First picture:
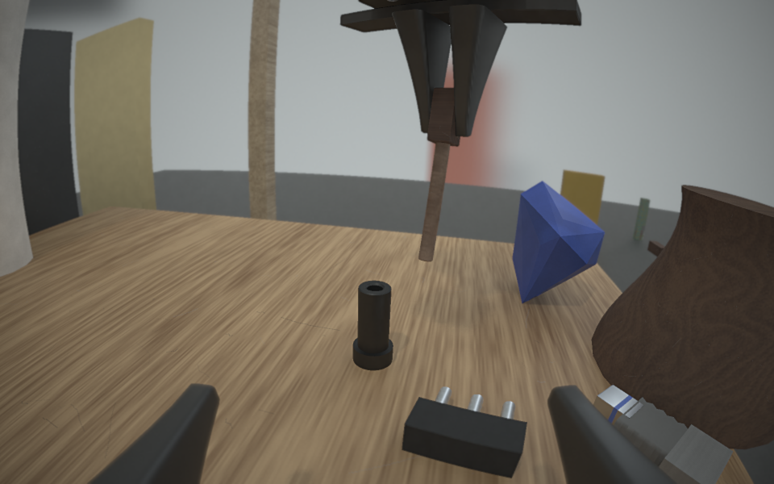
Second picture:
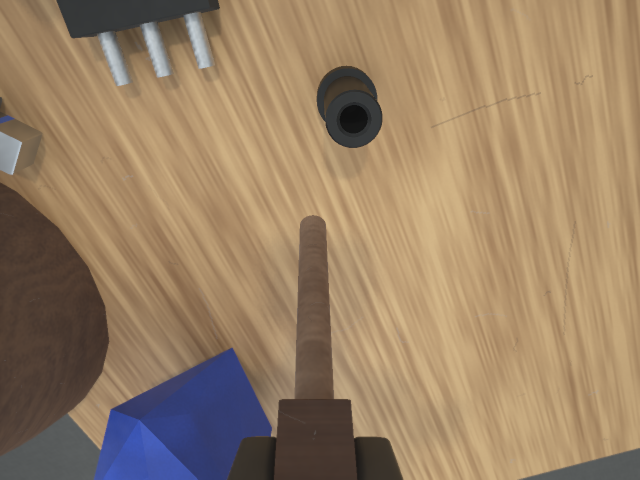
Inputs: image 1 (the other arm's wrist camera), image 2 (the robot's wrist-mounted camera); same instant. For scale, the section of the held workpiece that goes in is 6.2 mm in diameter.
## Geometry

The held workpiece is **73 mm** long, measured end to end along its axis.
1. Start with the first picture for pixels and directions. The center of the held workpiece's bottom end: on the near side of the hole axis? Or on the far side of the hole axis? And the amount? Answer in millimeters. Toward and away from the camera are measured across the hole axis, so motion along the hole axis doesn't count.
Far side, 15.4 mm
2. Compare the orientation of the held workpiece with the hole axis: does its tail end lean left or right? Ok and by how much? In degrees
Right, 5°
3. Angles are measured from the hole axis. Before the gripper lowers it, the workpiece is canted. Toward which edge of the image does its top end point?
Right
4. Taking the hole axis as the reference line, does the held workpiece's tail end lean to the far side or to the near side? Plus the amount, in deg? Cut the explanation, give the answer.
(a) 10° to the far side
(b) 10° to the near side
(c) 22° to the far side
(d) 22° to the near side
a
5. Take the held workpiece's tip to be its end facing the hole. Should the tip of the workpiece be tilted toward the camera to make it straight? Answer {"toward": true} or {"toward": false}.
{"toward": false}
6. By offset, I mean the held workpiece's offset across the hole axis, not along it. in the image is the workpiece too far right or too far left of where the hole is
too far right
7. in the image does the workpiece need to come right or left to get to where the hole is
left
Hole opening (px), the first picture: (374, 286)
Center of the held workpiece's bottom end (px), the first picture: (425, 260)
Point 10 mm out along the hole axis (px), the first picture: (375, 263)
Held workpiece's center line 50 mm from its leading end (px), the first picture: (443, 143)
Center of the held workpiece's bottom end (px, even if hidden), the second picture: (312, 225)
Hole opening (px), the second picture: (353, 120)
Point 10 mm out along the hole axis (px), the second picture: (357, 129)
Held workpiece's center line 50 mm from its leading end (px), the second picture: (314, 418)
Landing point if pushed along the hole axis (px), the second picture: (313, 214)
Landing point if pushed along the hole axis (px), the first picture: (424, 274)
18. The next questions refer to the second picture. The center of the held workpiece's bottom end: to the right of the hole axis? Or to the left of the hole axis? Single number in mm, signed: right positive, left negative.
-11.9
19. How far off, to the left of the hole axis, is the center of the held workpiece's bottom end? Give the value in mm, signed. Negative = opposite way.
11.9
